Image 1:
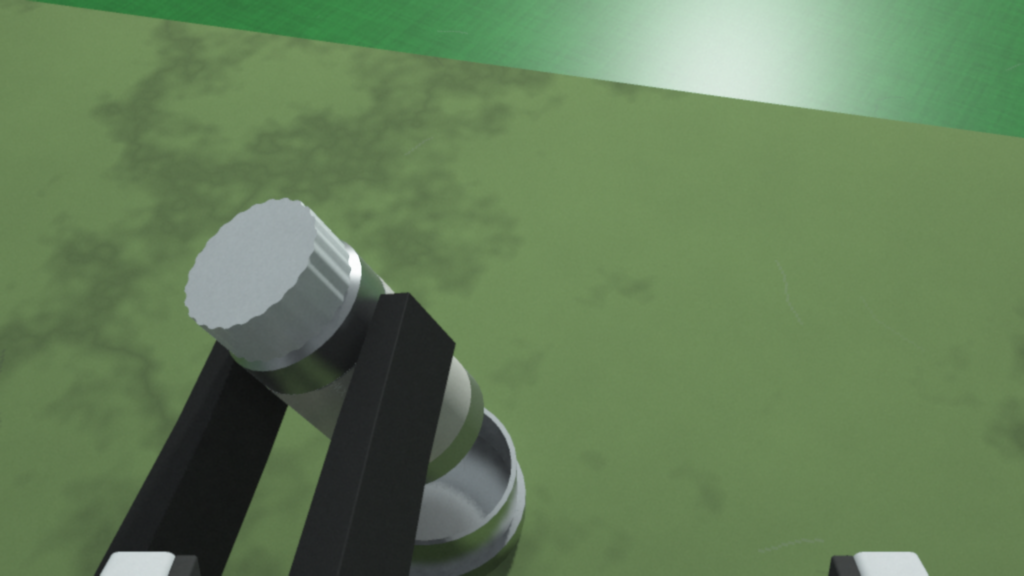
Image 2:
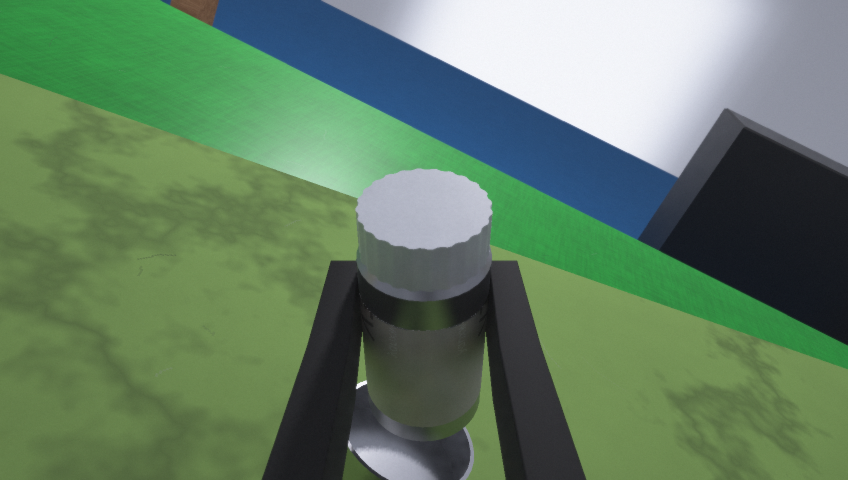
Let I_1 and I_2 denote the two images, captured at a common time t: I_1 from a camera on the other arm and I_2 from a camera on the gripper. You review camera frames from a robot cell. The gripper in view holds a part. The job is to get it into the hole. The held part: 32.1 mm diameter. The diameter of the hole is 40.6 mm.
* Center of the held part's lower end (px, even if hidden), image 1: x=427, y=428
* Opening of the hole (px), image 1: x=427, y=465
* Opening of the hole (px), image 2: x=408, y=431
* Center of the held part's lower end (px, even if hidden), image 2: x=424, y=397
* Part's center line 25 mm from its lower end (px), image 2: x=424, y=338
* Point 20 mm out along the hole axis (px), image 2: x=435, y=382
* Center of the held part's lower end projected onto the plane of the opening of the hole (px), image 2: x=408, y=425
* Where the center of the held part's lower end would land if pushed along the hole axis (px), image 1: x=430, y=457

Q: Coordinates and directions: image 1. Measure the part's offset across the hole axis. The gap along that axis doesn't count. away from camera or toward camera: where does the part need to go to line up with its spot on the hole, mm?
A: toward camera, 2 mm

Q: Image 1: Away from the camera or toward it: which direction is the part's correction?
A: Toward the camera.

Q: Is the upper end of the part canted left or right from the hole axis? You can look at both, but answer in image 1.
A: Left

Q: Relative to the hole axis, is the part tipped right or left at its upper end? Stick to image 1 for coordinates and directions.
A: Left
